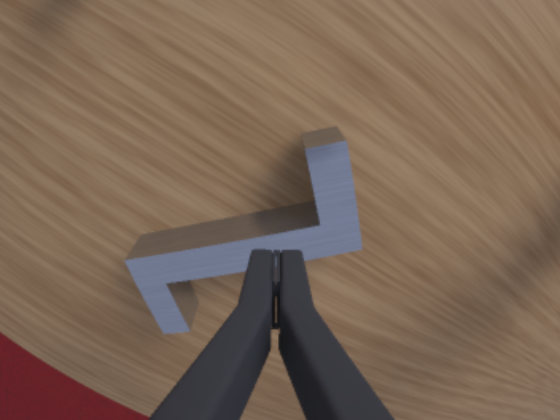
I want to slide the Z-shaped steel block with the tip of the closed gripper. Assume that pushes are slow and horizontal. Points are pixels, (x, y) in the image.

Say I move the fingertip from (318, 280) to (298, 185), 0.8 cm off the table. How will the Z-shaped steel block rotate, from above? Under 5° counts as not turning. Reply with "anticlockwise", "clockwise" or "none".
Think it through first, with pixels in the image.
In the image, it goes mostly up.
The center of mass is at (239, 242). Projected to the push's height, it's at (241, 236).
The push's line passes right of the center of mass.
Pushing up, right of the center of mass, turns it counterclockwise.
Answer: anticlockwise
